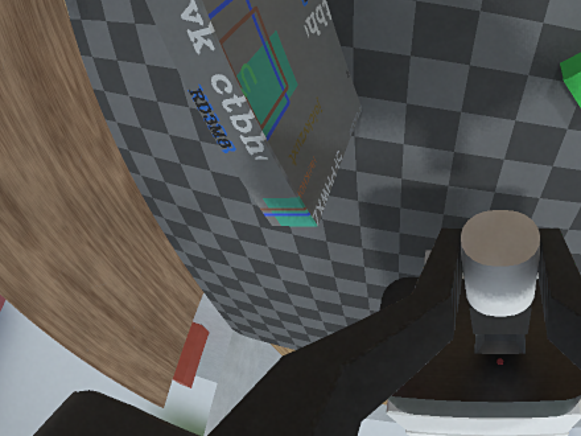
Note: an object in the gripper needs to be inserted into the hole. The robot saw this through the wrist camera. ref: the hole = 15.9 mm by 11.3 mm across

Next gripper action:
It's lined up and straight, so slide it straight in.
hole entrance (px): (500, 337)
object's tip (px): (500, 317)
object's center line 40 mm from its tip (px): (500, 240)
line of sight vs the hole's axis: 21.7°
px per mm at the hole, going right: 3.1
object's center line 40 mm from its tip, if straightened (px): (500, 240)
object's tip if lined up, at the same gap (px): (500, 317)
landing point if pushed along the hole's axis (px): (500, 337)
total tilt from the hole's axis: 0.0°
